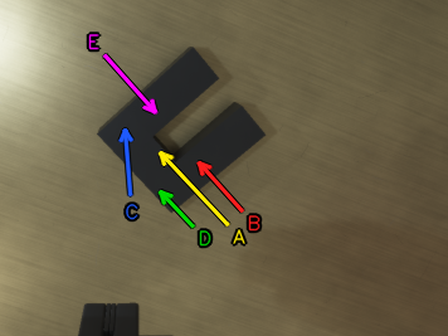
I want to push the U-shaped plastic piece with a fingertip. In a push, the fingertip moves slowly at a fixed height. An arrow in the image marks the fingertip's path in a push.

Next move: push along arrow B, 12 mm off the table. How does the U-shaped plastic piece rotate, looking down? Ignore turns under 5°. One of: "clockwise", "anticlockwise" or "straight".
straight
